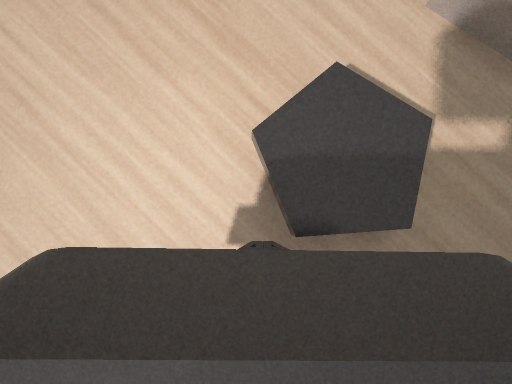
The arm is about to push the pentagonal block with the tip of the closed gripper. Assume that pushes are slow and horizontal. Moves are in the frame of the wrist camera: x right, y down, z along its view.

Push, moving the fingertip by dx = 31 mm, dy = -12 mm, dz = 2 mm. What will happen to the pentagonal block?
It slides, and turns counterclockwise by about 25° (seen from above).
